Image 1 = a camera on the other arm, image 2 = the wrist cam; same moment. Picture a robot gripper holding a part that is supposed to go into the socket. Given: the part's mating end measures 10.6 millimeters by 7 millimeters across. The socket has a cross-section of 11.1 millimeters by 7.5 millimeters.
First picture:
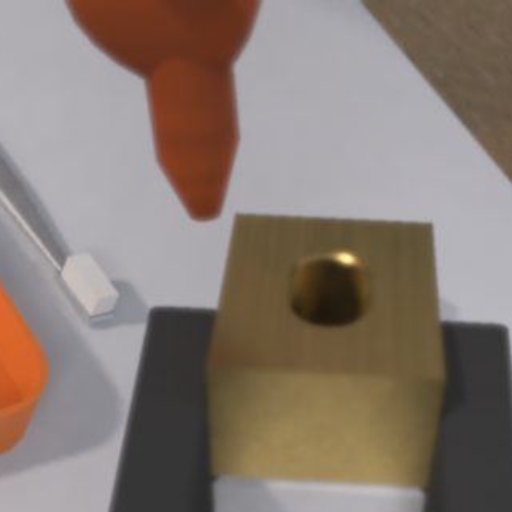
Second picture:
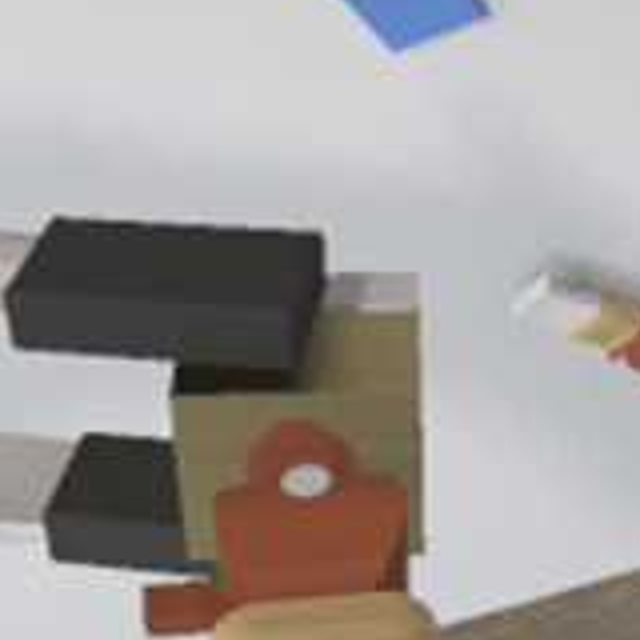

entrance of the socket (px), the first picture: x=329, y=288
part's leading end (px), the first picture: x=206, y=210
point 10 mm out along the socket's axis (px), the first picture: x=334, y=201
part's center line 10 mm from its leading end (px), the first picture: x=194, y=105
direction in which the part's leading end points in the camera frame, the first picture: [0.05, 0.80, 0.60]
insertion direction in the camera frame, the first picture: [-0.02, 0.72, 0.69]
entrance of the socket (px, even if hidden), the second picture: x=300, y=479
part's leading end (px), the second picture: x=295, y=432
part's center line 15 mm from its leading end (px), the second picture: x=307, y=523
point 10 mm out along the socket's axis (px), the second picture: x=297, y=542
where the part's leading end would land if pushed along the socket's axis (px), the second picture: x=298, y=382
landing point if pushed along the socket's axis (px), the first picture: x=210, y=279
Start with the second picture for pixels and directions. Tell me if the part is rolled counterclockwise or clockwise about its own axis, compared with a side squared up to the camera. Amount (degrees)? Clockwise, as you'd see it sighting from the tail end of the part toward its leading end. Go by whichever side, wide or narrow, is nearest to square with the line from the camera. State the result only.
3 degrees clockwise
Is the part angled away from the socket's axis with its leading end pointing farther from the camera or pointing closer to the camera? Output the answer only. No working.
farther
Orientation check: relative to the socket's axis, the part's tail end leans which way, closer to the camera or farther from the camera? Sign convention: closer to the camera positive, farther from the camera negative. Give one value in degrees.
5
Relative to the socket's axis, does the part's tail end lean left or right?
right
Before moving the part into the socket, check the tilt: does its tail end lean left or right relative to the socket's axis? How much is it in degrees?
6 degrees right
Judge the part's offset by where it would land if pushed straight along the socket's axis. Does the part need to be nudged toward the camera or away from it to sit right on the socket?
Away from it
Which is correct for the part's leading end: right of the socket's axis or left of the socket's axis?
left
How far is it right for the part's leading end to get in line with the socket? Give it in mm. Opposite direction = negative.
1
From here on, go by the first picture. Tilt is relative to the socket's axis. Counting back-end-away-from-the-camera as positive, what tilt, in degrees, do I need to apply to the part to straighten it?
-7 degrees
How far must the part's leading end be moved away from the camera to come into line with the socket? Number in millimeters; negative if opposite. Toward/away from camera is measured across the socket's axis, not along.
-1
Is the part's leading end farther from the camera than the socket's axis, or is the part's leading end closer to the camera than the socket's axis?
farther
